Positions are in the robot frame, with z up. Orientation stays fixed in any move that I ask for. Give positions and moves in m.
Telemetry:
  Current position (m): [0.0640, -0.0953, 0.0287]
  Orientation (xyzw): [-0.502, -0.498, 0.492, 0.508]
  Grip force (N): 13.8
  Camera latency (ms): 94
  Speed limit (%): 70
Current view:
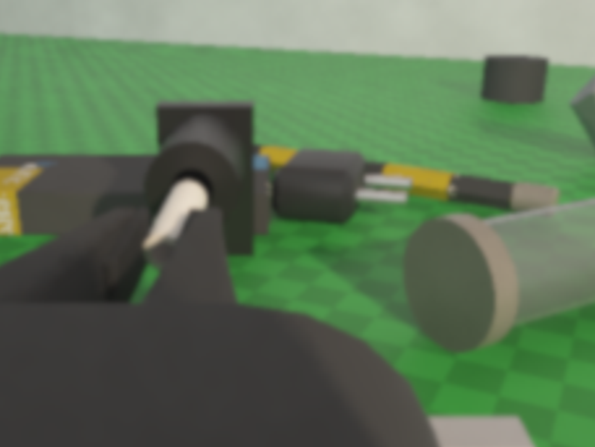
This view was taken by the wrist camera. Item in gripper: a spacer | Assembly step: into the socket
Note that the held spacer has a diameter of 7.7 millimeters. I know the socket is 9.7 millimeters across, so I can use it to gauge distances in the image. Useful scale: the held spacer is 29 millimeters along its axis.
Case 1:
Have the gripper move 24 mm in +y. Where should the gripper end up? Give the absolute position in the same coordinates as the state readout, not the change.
[0.0640, -0.0713, 0.0287]
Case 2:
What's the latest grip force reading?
13.8 N
